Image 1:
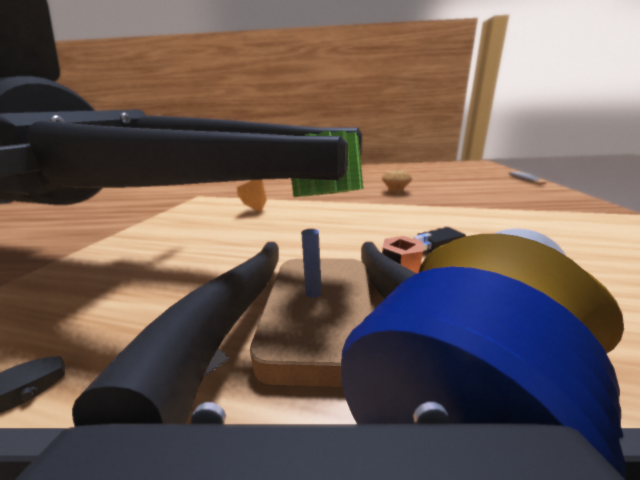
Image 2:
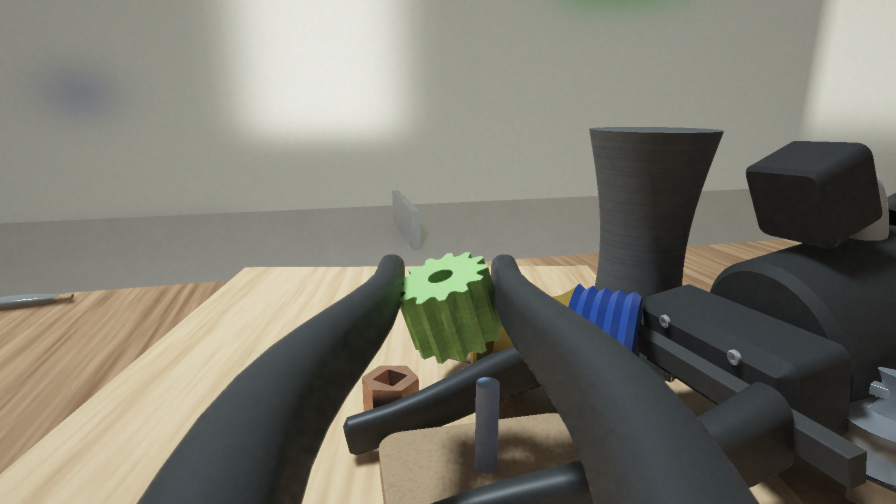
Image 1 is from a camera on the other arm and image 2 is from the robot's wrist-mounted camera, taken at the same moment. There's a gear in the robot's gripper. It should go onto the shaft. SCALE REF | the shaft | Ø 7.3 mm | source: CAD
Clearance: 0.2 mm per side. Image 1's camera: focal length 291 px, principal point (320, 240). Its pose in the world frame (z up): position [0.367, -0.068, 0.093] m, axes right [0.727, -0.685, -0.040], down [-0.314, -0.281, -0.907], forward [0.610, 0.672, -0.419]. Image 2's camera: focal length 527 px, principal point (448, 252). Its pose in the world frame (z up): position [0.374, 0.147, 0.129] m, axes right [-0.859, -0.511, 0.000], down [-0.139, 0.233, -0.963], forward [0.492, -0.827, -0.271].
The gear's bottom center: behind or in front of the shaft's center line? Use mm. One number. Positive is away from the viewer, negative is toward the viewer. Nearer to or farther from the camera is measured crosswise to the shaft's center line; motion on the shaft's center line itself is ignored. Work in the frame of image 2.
5.3

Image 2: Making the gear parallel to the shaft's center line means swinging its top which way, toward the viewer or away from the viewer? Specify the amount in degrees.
away, 10 degrees

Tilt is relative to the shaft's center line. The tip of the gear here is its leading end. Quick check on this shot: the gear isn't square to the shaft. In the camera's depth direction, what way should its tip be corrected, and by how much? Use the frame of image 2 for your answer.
Toward the camera, 10°
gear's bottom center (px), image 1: (328, 193)
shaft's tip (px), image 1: (310, 231)
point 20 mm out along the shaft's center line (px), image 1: (307, 183)
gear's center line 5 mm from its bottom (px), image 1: (326, 180)
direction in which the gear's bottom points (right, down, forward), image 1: [0.11, 0.99, 0.12]
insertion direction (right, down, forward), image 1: [0.04, 0.91, 0.42]
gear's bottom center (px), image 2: (459, 333)
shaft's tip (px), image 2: (487, 383)
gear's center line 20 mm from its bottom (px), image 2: (441, 278)
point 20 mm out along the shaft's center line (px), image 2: (489, 323)
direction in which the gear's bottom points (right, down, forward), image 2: [0.27, 0.87, 0.41]
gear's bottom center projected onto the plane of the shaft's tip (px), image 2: (458, 373)
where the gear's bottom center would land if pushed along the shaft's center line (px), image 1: (329, 224)

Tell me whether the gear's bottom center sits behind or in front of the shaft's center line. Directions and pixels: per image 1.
behind

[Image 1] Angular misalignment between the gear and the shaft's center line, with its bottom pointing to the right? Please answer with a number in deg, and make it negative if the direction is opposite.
4

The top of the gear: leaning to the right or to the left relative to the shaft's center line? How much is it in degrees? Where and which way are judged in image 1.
left, 4 degrees
